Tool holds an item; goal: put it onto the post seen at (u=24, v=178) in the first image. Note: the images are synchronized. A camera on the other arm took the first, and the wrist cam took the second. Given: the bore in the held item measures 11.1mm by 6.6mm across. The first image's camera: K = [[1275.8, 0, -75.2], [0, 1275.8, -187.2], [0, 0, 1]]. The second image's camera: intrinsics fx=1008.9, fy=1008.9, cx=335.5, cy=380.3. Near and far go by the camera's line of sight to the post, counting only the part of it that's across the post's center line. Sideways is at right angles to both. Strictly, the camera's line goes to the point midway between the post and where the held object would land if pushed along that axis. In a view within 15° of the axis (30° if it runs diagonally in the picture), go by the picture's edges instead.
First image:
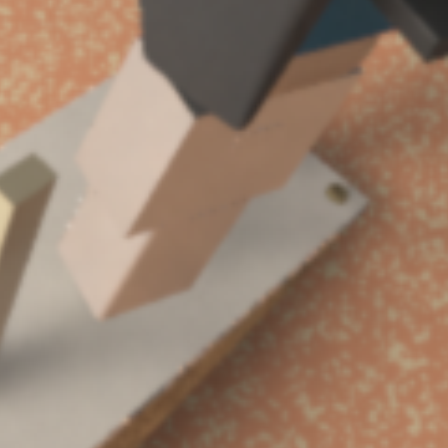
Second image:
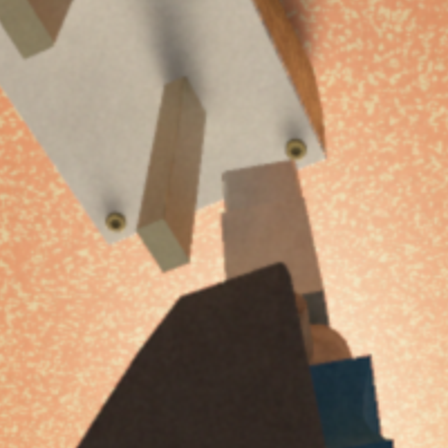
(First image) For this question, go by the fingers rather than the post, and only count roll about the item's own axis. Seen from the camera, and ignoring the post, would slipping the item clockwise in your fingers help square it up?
No
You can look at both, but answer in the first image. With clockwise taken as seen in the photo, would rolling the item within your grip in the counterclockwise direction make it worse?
No
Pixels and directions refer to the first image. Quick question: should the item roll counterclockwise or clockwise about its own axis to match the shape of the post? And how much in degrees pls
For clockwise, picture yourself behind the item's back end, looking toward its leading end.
Counterclockwise, 15°
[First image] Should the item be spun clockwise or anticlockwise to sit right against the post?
anticlockwise
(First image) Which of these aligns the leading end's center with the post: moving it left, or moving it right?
Left
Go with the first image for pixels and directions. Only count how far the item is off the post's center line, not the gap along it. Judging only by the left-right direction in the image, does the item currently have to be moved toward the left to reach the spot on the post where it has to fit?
Yes
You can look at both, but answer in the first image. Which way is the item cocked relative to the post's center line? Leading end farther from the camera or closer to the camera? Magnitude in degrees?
Farther, 2°
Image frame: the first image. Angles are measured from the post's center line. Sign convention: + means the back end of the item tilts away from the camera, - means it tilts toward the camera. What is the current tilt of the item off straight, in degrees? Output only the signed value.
-2
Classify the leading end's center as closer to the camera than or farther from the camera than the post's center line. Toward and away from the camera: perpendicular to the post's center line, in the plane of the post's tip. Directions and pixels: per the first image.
Closer
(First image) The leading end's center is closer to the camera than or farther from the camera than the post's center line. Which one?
Closer
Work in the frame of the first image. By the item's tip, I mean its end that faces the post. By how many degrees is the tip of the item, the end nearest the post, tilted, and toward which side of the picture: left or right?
5° to the left
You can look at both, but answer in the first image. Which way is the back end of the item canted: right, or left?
It's canted right.
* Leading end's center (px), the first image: [123, 267]
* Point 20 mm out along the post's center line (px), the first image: [52, 91]
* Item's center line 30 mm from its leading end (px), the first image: [197, 145]
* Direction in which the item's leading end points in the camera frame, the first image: [-0.23, 0.76, 0.61]
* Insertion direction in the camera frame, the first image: [-0.16, 0.81, 0.57]
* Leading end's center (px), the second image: [266, 209]
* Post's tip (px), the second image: [163, 246]
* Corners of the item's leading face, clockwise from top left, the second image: [220, 171], [295, 157], [310, 244], [239, 257]
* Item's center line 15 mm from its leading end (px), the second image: [273, 253]
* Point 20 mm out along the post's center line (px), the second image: [153, 313]
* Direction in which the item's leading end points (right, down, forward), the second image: [-0.13, -0.61, 0.78]
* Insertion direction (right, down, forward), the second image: [-0.05, -0.65, 0.76]
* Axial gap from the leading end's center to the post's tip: 0.001 m
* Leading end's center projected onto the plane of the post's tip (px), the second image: [266, 205]
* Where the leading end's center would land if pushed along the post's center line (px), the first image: [121, 272]
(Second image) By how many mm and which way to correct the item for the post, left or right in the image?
18 mm left
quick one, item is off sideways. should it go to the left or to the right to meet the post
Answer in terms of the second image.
to the left
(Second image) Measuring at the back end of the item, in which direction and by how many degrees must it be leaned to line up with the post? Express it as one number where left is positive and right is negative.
+4°
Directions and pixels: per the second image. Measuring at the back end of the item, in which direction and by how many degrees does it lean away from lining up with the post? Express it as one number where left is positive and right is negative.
-4°
